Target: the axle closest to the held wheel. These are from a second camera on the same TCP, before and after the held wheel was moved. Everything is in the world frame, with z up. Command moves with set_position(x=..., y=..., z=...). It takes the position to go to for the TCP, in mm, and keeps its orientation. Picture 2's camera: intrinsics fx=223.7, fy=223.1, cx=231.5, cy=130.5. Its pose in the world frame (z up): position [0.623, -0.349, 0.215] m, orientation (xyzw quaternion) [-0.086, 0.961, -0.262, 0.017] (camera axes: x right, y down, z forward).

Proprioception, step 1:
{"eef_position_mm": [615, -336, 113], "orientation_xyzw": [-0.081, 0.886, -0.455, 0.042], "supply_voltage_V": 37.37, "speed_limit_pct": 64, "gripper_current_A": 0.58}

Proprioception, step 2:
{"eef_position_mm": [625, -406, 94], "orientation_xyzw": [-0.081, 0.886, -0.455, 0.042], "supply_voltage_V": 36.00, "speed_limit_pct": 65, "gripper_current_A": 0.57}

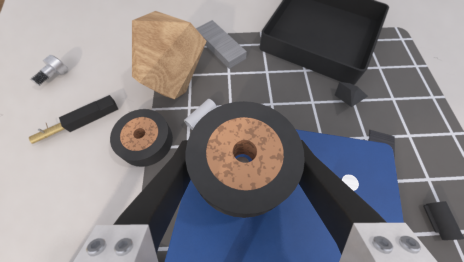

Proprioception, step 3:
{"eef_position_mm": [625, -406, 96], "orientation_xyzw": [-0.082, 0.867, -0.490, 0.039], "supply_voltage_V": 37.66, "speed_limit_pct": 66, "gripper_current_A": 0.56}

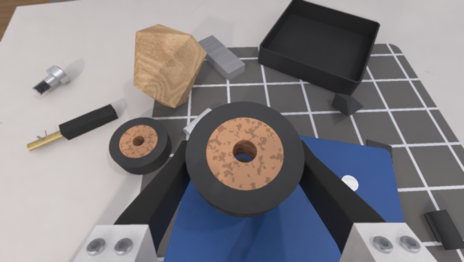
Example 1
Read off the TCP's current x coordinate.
625 mm
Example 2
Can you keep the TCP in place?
set_position(x=625, y=-406, z=96)
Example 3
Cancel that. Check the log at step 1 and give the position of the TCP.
[615, -336, 113]
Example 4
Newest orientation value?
[-0.082, 0.867, -0.490, 0.039]
